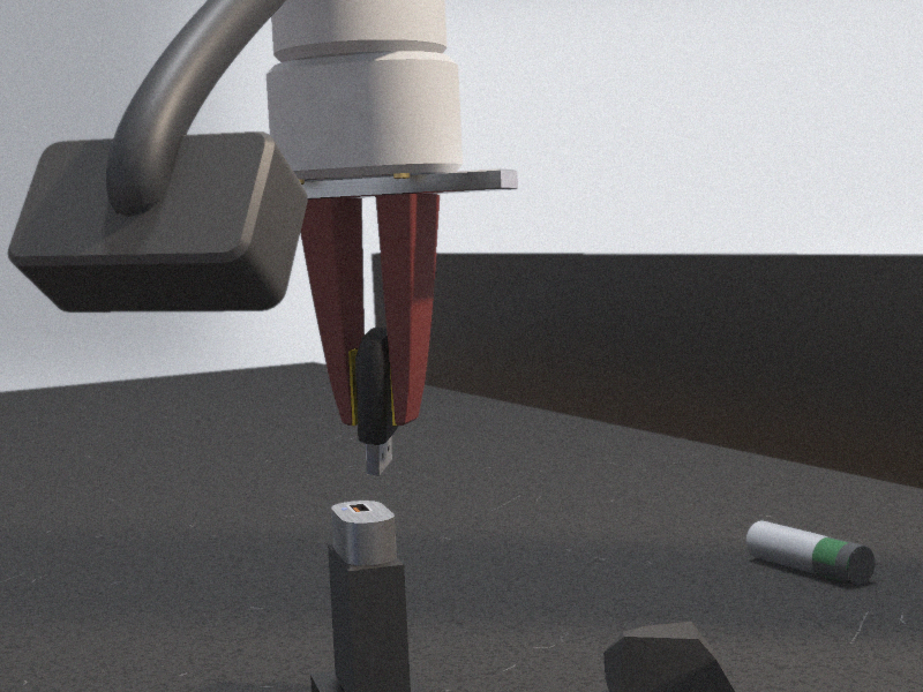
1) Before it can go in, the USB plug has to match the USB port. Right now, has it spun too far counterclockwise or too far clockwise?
clockwise

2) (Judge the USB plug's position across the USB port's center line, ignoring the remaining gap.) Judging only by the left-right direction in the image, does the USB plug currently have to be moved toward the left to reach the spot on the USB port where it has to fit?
Yes

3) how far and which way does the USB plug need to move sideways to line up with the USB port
7.4 mm left

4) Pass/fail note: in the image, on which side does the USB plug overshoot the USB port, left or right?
Right

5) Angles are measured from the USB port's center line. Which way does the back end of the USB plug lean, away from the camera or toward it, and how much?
Toward the camera, 18 degrees.

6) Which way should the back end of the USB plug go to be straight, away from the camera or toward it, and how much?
Away from the camera, 18 degrees.

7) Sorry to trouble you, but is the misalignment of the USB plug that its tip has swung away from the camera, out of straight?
Yes

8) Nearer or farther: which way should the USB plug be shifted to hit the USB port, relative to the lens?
Farther

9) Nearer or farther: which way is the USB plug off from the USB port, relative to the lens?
Nearer
